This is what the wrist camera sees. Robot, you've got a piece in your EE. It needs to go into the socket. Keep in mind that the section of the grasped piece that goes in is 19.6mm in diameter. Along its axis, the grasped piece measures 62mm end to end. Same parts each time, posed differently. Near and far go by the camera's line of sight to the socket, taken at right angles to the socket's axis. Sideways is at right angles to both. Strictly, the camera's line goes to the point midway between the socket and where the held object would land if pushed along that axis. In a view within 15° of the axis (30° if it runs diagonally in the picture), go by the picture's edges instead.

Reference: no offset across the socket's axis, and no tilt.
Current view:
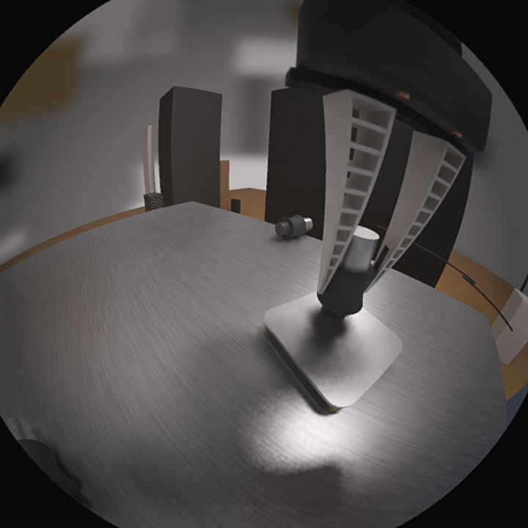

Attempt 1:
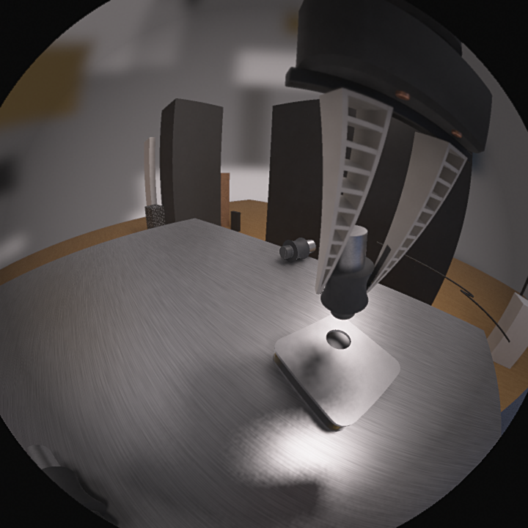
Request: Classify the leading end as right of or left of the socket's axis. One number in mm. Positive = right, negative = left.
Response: -6
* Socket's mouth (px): (338, 339)
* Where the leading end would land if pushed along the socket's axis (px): (333, 334)
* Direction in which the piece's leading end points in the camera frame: [0.16, 0.89, 0.42]

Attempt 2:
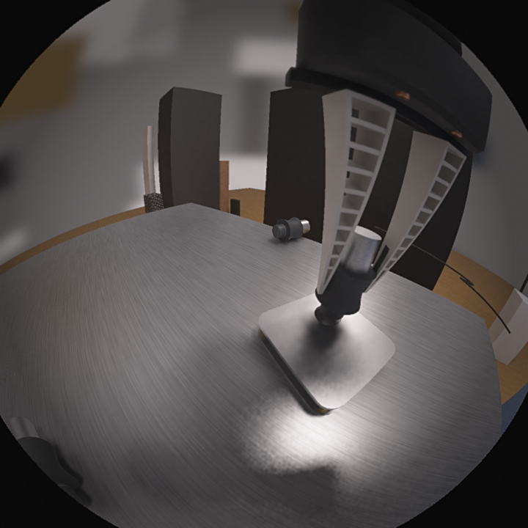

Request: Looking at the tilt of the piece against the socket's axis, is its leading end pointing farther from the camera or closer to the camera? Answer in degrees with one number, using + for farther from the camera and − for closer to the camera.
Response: -3

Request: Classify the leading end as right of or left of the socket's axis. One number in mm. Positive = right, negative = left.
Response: 2
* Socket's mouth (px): (328, 314)
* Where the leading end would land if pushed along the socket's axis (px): (329, 316)
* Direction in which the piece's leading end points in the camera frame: [-0.13, 0.87, 0.48]

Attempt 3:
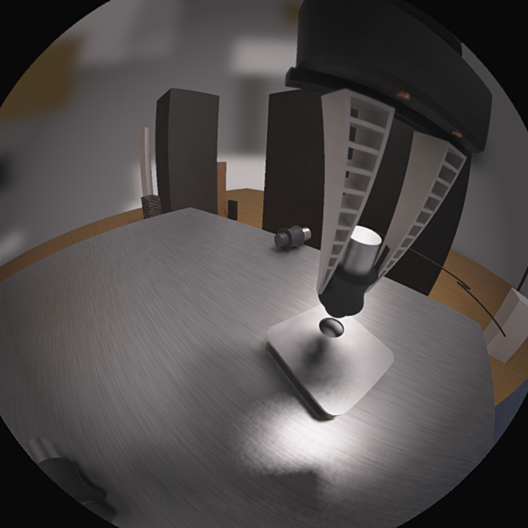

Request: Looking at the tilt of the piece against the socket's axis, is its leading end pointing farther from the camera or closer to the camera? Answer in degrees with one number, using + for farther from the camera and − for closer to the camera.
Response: 6

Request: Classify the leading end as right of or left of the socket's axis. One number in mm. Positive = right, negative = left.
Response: -2
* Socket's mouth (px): (331, 327)
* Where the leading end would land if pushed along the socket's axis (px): (329, 325)
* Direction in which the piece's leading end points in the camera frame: [0.00, 0.81, 0.58]

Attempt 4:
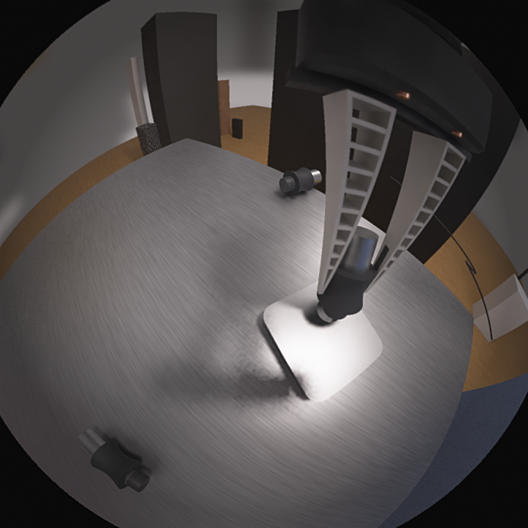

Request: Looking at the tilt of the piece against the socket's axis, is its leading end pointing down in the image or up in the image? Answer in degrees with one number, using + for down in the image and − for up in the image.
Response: 26
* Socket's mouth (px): (329, 309)
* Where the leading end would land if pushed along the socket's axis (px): (330, 314)
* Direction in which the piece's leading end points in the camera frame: [-0.04, 0.87, 0.50]

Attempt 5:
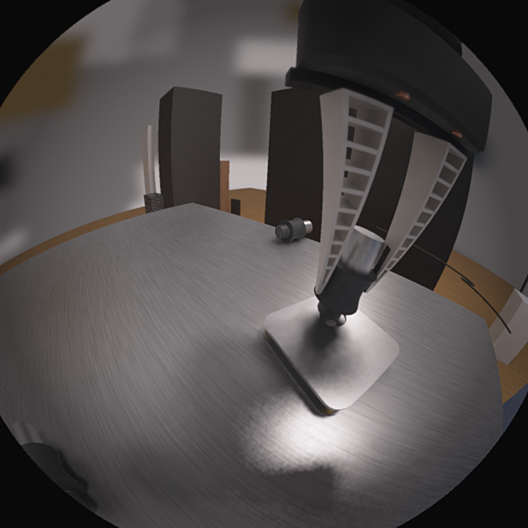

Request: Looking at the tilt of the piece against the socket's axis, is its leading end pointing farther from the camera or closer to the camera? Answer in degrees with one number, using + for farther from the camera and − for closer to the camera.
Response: -6

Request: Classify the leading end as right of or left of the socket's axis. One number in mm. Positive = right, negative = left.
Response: -5
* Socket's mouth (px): (333, 315)
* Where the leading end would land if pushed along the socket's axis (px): (326, 316)
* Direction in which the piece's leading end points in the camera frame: [-0.23, 0.85, 0.48]

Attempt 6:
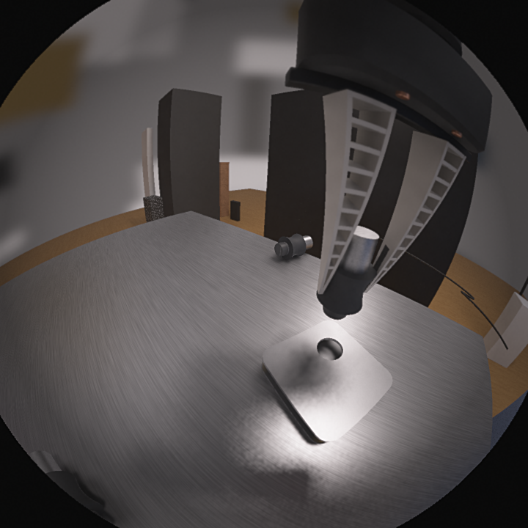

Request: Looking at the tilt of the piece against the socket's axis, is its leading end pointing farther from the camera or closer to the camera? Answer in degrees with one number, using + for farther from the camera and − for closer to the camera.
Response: -1

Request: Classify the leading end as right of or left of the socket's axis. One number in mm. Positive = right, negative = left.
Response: -10
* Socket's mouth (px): (330, 348)
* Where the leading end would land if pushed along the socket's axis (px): (324, 333)
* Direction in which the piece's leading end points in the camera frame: [-0.06, 0.87, 0.49]

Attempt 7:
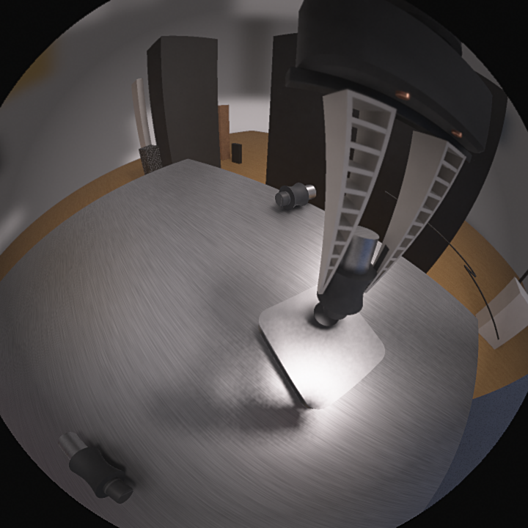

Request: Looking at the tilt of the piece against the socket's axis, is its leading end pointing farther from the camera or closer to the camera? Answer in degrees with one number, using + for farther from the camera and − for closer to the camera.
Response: -14

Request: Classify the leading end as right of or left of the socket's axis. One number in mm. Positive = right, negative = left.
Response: 4
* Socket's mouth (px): (327, 313)
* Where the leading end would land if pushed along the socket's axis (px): (331, 315)
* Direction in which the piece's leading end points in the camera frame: [-0.04, 0.87, 0.50]
